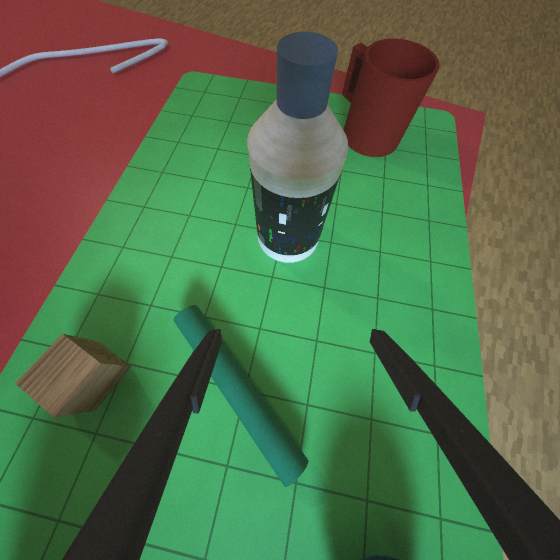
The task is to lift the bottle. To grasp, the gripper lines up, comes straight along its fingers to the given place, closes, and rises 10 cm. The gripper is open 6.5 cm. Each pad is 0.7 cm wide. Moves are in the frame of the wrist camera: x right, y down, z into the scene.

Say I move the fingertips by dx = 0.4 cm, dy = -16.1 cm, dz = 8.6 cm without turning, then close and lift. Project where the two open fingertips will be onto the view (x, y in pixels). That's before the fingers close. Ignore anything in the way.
(252, 106) and (334, 108)

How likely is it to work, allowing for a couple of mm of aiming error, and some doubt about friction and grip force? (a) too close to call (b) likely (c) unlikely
b

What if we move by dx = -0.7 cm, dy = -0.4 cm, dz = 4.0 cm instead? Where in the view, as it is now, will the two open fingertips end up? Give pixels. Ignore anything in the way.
(225, 313) and (333, 314)

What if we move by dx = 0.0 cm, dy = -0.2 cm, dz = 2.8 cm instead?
(233, 319) and (351, 319)

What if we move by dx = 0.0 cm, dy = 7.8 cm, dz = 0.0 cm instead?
(221, 514) and (370, 511)

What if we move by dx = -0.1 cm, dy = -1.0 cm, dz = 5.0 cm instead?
(238, 302) and (339, 302)
